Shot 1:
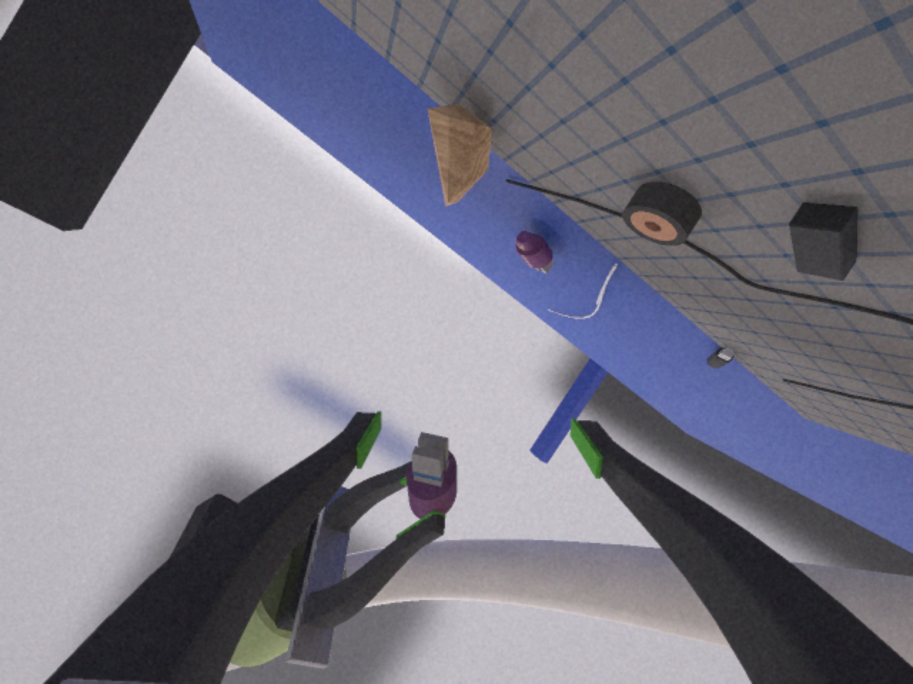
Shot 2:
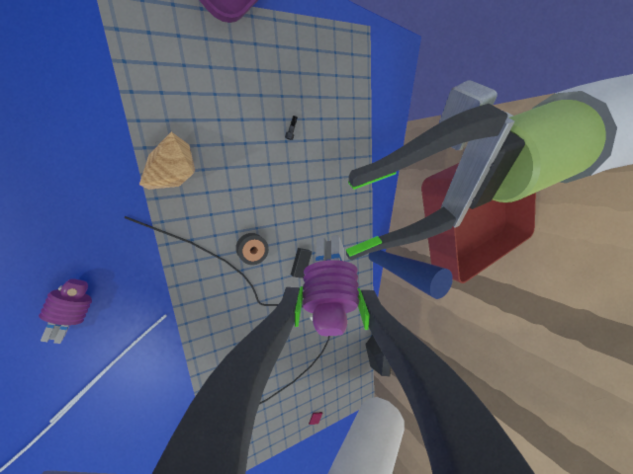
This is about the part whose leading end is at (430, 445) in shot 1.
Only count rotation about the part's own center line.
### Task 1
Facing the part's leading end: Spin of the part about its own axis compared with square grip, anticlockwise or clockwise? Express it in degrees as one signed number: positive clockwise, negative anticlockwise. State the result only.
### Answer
18
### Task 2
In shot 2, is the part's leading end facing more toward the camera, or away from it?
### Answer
away
